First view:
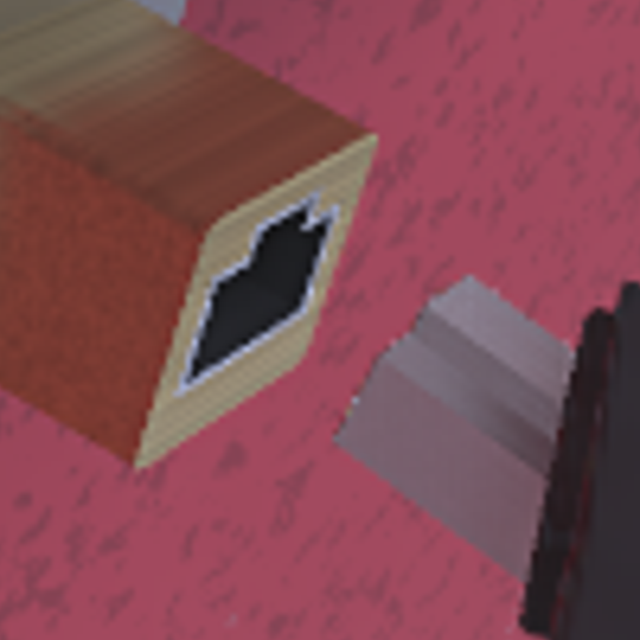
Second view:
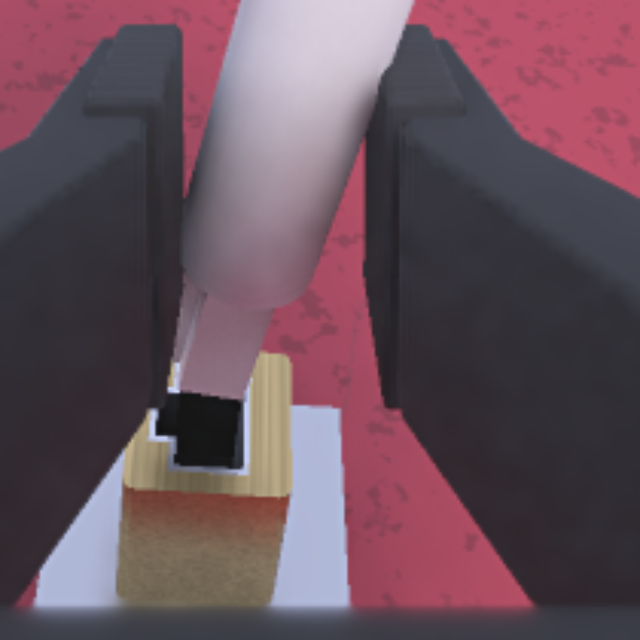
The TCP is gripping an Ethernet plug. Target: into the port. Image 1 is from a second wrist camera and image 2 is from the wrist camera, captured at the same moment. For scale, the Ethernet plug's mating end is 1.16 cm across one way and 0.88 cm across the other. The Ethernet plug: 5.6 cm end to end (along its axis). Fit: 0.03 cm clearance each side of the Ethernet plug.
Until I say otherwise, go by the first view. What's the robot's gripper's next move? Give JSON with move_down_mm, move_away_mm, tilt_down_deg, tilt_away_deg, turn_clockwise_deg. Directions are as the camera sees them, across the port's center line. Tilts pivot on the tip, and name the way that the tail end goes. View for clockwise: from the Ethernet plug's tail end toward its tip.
{"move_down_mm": 1.1, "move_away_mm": -0.4, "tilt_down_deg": -6, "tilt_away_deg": -5, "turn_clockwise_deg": 0}
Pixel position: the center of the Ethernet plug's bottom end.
(406, 358)
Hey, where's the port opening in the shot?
(260, 296)
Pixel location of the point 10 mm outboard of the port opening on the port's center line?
(403, 378)
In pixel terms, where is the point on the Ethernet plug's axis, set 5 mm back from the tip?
(474, 408)
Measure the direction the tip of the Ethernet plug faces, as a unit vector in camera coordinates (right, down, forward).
[-0.82, -0.56, 0.14]
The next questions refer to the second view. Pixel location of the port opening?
(210, 417)
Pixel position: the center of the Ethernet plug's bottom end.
(212, 349)
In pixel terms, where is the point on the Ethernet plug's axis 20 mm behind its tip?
(256, 211)
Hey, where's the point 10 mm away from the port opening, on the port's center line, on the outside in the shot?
(218, 353)
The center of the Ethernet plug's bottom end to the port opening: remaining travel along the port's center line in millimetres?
9 mm
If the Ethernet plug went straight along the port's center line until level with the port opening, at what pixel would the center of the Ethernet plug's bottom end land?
(205, 409)
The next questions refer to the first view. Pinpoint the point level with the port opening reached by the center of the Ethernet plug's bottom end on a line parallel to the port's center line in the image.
(272, 282)
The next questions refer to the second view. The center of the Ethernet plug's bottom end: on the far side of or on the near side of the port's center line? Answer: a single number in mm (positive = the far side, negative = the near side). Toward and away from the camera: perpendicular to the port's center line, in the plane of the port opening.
1
